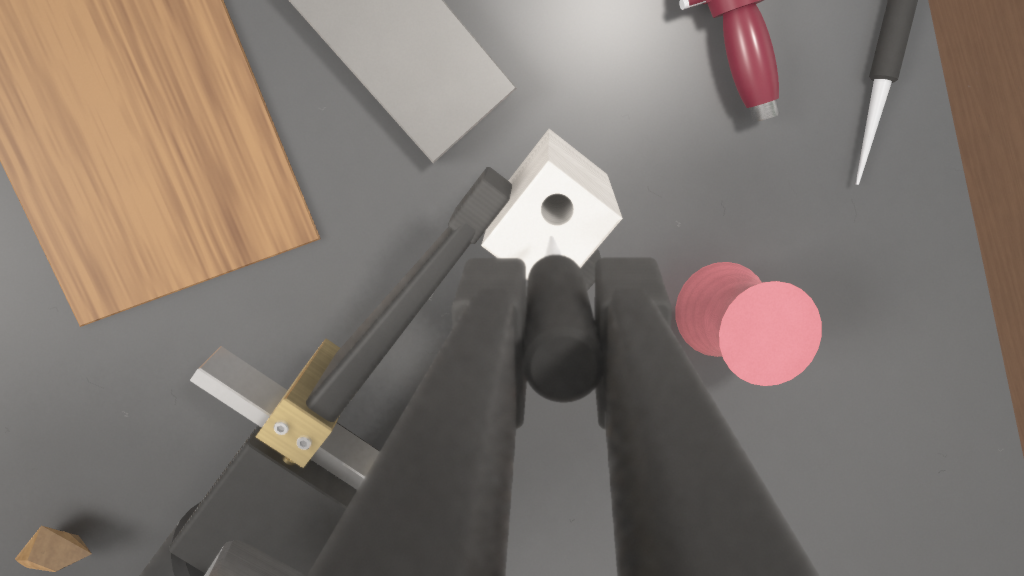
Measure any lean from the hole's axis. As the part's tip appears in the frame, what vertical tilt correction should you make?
Tip tilted up

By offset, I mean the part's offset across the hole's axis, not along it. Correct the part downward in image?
No

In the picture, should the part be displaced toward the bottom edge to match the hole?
No

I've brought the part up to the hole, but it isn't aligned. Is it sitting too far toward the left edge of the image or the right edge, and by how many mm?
The left edge, 1 mm
